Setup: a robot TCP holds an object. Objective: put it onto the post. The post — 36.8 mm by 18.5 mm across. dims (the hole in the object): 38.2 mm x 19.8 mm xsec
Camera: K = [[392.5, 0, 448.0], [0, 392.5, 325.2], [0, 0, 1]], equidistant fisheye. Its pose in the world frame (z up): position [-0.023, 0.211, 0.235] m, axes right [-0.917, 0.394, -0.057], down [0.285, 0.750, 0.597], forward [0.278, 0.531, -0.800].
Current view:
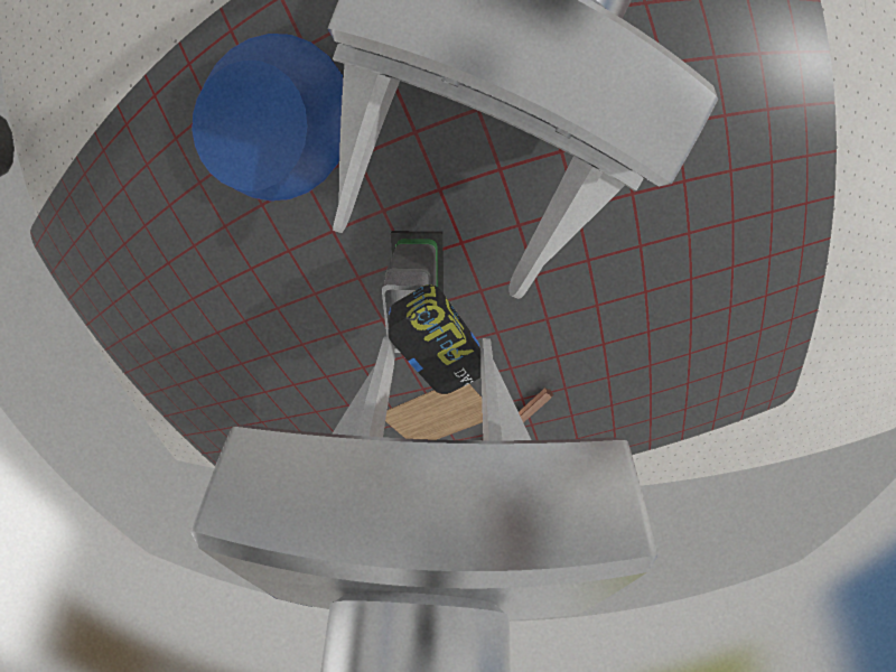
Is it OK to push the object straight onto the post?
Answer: Not yet. Tilt the object's back end 8° left and 5° to the far side, pivoting on its leading end. Turn it 31° clockwise, as seen from its back end. Move the object 13.7 mm left. Then push it straight on.
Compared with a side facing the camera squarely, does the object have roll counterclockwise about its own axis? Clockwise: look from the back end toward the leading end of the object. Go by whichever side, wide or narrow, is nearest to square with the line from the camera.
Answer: yes
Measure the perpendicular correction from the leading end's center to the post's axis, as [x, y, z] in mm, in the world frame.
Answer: [11.6, -7.4, 0.0]
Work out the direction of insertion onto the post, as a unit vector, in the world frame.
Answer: [0.00, 0.00, -1.00]
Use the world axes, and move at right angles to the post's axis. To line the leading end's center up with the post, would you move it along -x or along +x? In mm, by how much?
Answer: 11.6 mm +x
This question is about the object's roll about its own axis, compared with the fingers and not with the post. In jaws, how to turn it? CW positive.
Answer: +31°
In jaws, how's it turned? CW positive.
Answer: -31°
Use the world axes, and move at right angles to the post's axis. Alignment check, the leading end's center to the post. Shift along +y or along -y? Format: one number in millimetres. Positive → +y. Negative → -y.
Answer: -7.4
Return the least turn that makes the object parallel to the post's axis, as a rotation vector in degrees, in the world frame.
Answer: [0, 9, 0]
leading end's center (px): (435, 329)
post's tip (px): (405, 321)
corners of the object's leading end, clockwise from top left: (384, 308), (433, 279), (483, 348), (438, 372)
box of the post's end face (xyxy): [381, 285, 427, 353]
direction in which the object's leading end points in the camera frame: [-0.09, -0.55, 0.83]
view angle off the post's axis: 37°
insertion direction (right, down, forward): [0.06, -0.60, 0.80]
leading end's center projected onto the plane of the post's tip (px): (436, 326)
